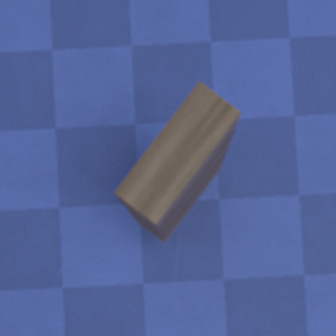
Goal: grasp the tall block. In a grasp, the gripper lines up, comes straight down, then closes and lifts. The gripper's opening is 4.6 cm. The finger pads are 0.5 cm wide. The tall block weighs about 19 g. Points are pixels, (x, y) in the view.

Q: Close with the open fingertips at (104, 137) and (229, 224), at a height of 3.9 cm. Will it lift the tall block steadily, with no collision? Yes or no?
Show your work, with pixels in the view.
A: Way in: clear.
The fingers overlap it by 3.7 cm from their tips.
Width at the pads: 1.2 cm
Once gripped, the pads press on it head-on.
Weight: about 19 g
Center of mass: (178, 179), 0.3 cm horizontally from the middle of where it's gripped
The pads can hold that.
Answer: Yes
